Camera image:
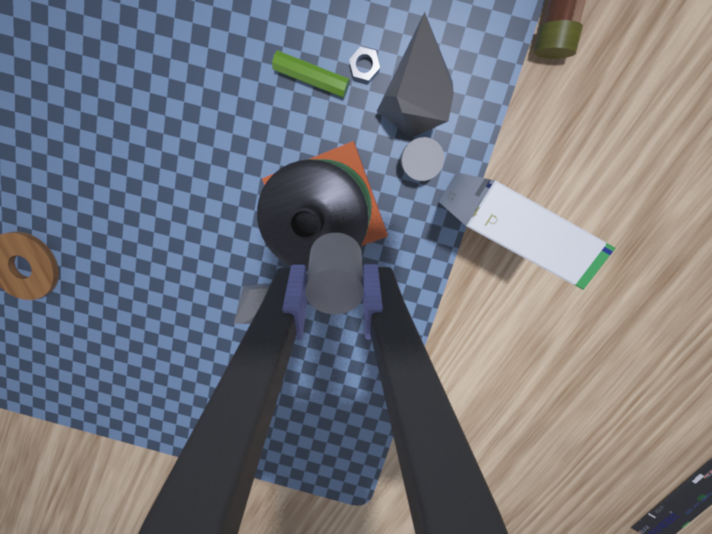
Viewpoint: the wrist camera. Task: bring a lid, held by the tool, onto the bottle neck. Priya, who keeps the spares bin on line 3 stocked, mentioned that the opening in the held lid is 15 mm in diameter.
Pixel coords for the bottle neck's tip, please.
(304, 224)
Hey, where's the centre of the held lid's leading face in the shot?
(336, 254)
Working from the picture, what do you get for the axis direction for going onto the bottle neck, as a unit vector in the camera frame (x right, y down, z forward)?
[0.08, -0.28, 0.96]
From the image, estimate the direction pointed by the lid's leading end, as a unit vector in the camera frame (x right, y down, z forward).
[-0.02, -0.59, 0.81]
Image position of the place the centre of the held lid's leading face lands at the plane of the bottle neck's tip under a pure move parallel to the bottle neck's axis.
(339, 247)
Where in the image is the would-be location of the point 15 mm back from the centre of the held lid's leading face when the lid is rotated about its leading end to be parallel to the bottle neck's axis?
(330, 265)
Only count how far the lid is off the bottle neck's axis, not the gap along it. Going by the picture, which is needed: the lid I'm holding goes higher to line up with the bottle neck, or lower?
higher
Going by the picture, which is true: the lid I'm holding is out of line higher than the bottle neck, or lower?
lower
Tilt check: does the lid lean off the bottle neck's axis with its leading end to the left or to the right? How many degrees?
6° left
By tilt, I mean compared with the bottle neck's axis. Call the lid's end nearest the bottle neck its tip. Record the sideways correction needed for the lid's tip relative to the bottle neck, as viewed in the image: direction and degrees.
Right, 6°
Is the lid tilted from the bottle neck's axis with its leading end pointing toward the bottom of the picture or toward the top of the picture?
Up
